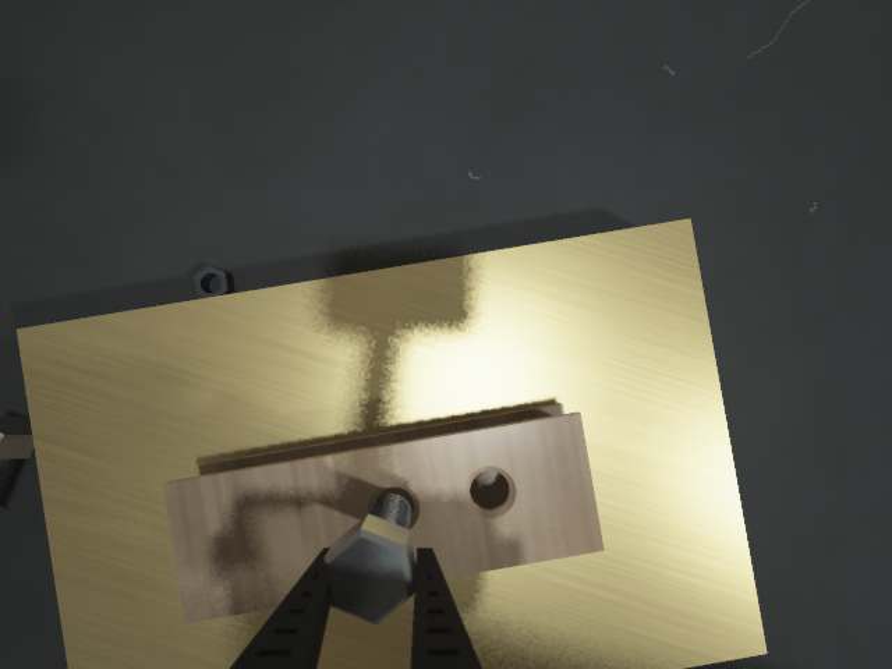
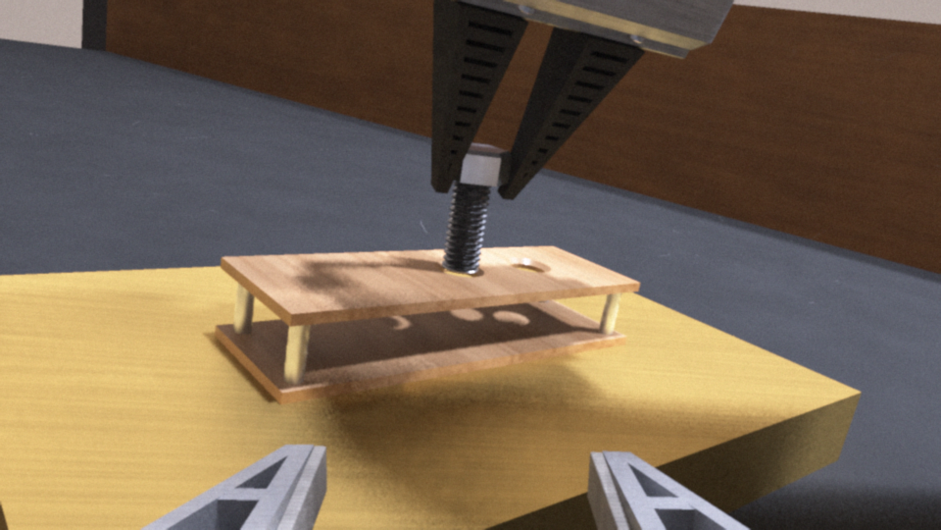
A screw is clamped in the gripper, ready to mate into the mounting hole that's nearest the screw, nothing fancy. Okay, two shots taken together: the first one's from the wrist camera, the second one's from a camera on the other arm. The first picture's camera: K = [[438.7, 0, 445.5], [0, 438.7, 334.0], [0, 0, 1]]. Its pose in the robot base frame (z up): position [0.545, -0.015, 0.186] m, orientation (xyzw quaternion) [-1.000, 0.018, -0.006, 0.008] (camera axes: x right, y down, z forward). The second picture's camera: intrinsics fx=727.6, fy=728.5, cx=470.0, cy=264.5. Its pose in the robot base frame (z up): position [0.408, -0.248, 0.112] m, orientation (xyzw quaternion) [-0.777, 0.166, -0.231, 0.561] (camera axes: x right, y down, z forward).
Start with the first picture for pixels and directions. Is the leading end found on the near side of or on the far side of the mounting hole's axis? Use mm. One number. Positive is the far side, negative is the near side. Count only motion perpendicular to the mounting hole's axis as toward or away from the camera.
1.0

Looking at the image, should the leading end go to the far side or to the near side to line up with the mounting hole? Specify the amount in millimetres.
1.0 mm to the near side

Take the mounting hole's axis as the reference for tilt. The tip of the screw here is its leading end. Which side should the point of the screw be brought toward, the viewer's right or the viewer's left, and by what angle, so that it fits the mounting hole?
The viewer's left, 1.9°

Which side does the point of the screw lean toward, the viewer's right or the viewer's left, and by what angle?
The viewer's right, 1.9°

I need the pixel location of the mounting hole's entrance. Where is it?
[393, 508]

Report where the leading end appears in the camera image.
[392, 512]

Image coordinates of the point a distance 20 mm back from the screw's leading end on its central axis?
[381, 542]

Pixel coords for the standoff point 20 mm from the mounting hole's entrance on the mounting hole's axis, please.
[385, 538]

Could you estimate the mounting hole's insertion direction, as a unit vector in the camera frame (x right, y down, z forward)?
[-0.01, 0.02, 1.00]

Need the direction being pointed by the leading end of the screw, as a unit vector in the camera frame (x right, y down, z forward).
[0.02, 0.02, 1.00]

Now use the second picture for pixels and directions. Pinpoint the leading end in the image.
[460, 268]

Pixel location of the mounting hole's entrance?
[459, 268]

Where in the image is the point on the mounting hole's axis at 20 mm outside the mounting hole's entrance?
[470, 206]

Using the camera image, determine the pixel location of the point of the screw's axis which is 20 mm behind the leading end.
[469, 206]

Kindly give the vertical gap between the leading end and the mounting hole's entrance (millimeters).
0.3

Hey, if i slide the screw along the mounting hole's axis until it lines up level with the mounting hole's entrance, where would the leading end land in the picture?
[459, 269]

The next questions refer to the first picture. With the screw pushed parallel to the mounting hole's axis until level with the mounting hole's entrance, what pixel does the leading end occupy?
[392, 511]
